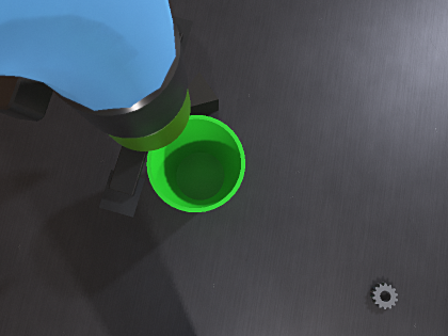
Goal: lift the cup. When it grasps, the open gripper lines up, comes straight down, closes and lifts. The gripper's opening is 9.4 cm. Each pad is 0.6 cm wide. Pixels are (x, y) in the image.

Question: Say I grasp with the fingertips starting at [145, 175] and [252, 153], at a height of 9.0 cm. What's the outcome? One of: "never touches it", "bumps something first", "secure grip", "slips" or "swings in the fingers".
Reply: secure grip
